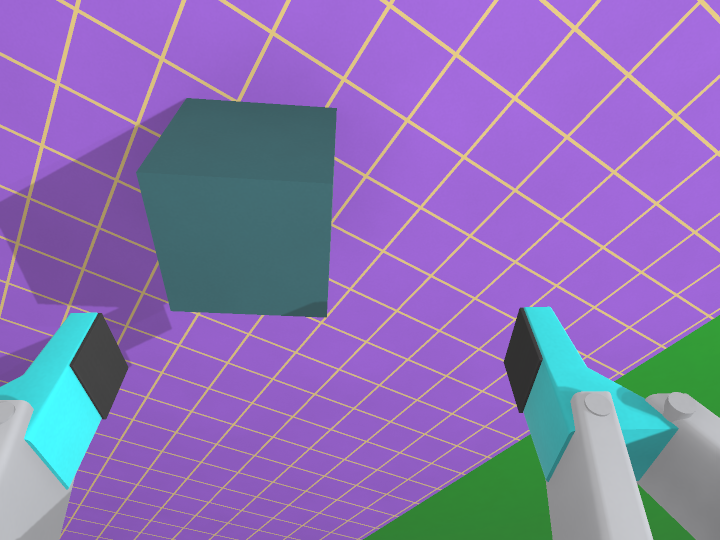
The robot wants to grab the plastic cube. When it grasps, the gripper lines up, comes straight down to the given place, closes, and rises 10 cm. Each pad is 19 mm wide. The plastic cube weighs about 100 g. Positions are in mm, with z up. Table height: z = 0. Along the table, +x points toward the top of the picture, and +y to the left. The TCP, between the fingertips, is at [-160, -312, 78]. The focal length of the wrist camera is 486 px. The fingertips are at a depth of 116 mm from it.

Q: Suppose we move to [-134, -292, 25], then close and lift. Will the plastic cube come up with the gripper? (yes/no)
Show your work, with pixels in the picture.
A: Open fingertips: [84, 140] and [413, 136]
Their height above the table: 25 mm
Way in: clear.
The fingers overlap it by 23 mm from their tips.
Width at the pads: 48 mm
Once gripped, the pads press on it head-on.
Weight: about 100 g
Center of mass: [256, 206], 22 mm horizontally from the middle of where it's gripped
The pads can hold that.
Answer: yes

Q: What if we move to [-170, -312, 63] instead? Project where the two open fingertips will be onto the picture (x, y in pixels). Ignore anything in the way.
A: [147, 322] and [490, 318]

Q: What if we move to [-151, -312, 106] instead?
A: [44, 423] and [558, 416]
